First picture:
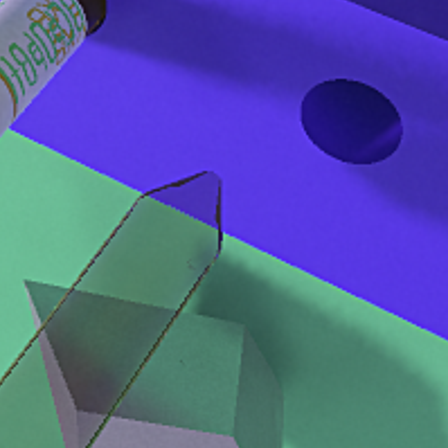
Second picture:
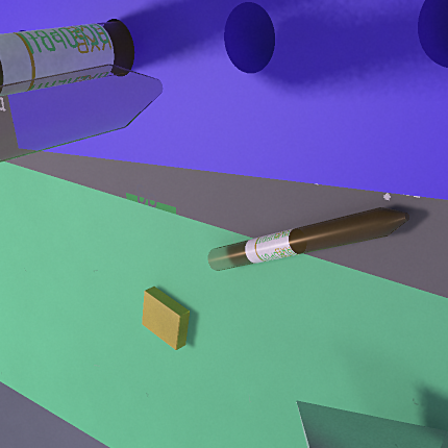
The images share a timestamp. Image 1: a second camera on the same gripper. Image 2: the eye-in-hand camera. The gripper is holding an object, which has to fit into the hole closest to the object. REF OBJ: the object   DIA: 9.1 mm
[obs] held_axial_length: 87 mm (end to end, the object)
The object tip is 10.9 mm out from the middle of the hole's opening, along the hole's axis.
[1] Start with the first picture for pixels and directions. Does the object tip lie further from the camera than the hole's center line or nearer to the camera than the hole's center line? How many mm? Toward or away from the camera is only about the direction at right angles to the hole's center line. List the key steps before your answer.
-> The first picture: tip at (210, 180), hole at (350, 122)
The second picture: tip at (157, 86), hole at (248, 38)
Let g be the gap along the axis, d the offset away from the first picture's camera, and s the offset to the right in the first picture
s ≈ -8.5 mm
In the first picture it looks 11.3 mm out along the axis: 0.6 g + 0.8 d + 0.04 s = 11.3
In the second picture it looks 4.7 mm across the axis (down is positive): 0.98 d + 0.19 s = 4.7
Solving: g = 10.8 mm, d = 6.4 mm
So: 6.4 mm further
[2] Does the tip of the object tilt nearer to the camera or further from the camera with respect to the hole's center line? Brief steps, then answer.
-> Tip at (210, 180)
30 mm back along its center line: (70, 377)
If it were straight, that would be at (82, 377)
The difference has a component of 7.4 px further from the camera
At about 7.51 px/mm, that's 7.4 / 7.51 = 1.0 mm
Its tail end leans asin(1.0 / 30) = 2° that way, so its tip points nearer to the camera
So: nearer
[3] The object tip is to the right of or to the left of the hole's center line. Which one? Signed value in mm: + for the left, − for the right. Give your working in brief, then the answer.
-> Tip at (210, 180), hole at (350, 122)
Gap along the axis ≈ 10.9 mm
Pushed straight in, it lands at (248, 122)
Its miss has a component of 87.2 px to the left
Scale that way ≈ 10.28 px/mm
Offset = 87.2 / 10.28 = 8.5 mm
So: 8.5
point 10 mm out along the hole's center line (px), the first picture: (319, 178)
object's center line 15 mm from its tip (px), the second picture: (74, 106)
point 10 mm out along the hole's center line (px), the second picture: (201, 46)
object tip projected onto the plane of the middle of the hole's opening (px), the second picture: (208, 76)
